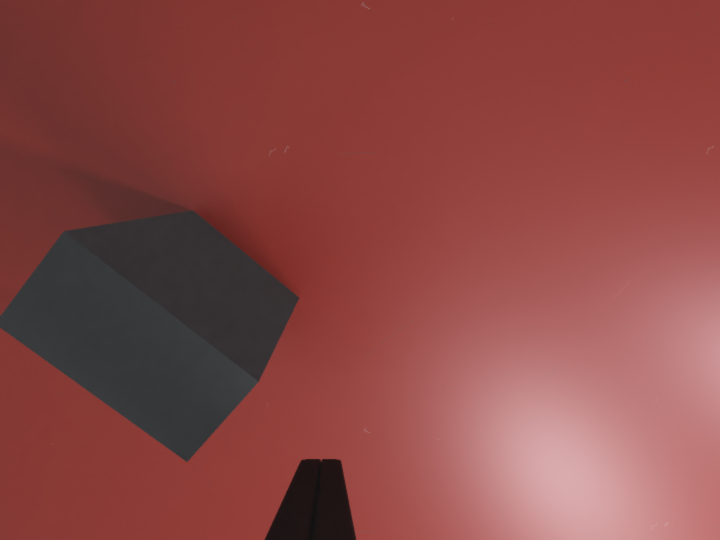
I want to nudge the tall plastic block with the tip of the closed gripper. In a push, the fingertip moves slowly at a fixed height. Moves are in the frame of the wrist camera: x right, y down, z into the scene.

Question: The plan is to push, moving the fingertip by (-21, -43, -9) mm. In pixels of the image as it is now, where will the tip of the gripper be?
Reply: (246, 329)

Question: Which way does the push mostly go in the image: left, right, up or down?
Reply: up

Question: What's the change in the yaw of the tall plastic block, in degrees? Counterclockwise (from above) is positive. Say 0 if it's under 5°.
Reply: 15

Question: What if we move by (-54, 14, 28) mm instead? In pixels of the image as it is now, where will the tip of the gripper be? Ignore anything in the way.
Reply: (183, 469)

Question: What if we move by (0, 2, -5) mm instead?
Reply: (319, 479)
